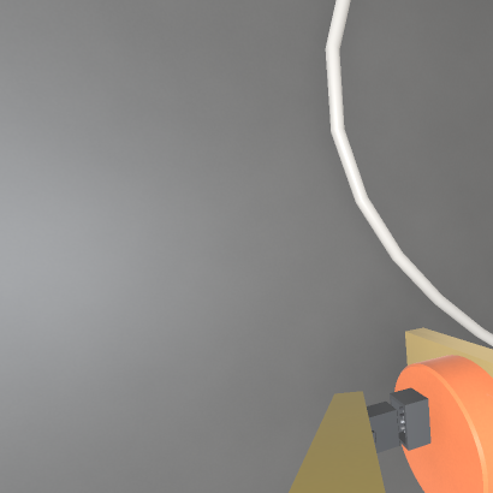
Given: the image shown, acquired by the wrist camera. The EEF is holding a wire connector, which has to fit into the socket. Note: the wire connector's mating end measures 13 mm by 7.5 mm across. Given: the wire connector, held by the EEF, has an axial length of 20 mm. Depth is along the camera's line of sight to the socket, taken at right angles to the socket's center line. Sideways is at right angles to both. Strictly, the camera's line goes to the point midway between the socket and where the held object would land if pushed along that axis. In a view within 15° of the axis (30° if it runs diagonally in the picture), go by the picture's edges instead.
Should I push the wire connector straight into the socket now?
Yes. It's lined up and straight, so slide it straight in.
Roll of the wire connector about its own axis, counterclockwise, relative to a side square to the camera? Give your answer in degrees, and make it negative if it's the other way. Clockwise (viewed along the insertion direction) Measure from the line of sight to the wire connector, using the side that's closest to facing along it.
-32
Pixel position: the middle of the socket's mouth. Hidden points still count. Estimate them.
(398,421)
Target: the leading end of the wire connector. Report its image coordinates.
(393,422)
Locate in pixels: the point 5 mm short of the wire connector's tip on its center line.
(380,426)
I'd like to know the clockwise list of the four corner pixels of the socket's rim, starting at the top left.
(391,398), (403,407), (406,445), (394,434)
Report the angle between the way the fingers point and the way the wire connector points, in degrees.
69°
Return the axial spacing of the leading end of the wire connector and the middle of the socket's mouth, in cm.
0.2 cm
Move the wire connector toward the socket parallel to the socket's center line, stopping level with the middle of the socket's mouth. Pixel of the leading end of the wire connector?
(398,421)
